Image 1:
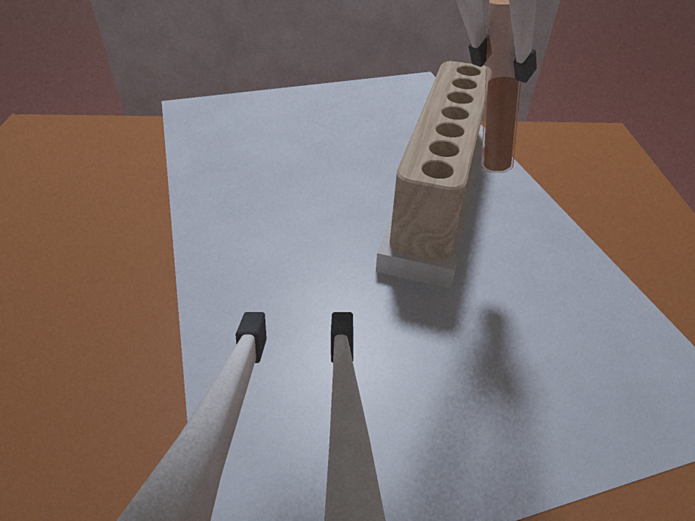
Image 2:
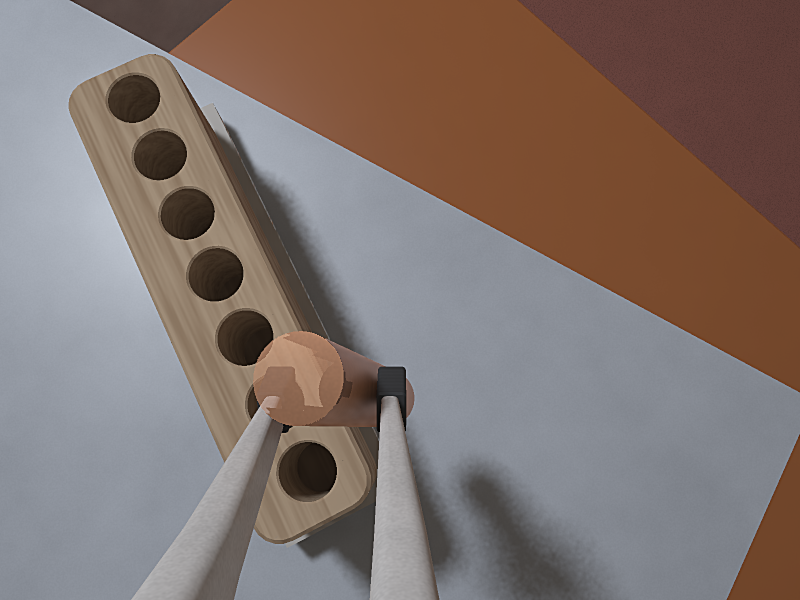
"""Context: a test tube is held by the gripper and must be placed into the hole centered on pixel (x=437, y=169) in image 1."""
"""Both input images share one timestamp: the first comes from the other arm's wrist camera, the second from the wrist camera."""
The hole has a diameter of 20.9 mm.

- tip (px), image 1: (497, 166)
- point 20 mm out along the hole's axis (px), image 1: (442, 142)
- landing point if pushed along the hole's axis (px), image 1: (496, 170)
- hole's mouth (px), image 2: (307, 471)
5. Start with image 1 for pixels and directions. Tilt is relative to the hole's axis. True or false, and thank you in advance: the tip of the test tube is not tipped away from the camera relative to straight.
True
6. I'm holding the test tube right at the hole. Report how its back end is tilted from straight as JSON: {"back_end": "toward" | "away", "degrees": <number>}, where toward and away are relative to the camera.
{"back_end": "away", "degrees": 4}
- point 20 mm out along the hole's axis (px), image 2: (299, 475)
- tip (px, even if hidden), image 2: (386, 398)
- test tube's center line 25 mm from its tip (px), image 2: (371, 394)
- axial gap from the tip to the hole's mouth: 3.2 mm
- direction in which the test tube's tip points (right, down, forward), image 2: [0.17, 0.19, 0.97]
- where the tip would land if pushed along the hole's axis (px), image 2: (387, 398)
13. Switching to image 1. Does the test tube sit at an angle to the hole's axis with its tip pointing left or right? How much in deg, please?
right, 9°
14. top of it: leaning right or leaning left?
left
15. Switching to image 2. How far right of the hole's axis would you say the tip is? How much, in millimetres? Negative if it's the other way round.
28.2
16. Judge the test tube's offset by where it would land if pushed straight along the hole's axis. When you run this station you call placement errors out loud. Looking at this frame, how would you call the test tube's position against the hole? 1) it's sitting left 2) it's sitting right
2
